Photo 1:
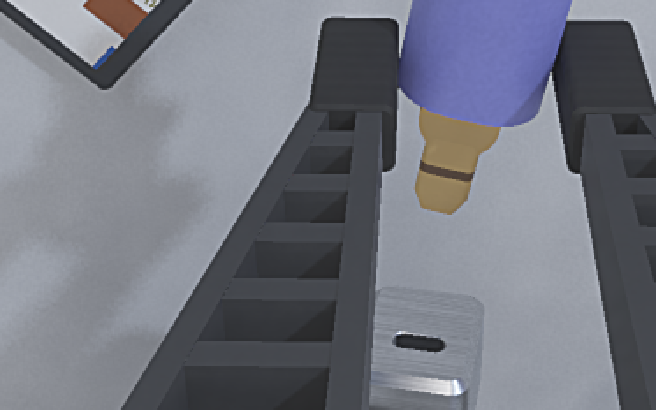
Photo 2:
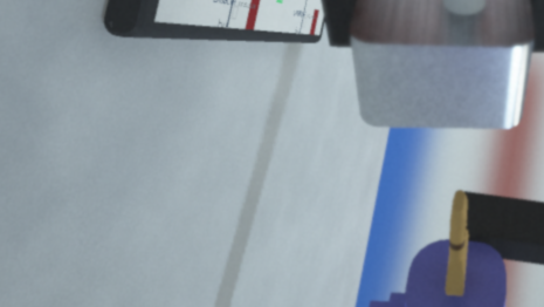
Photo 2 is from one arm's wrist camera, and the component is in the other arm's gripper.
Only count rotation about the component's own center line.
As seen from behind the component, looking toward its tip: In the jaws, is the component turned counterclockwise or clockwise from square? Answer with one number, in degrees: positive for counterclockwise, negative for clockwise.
-6
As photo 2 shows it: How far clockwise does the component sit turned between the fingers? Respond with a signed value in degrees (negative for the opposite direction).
-6
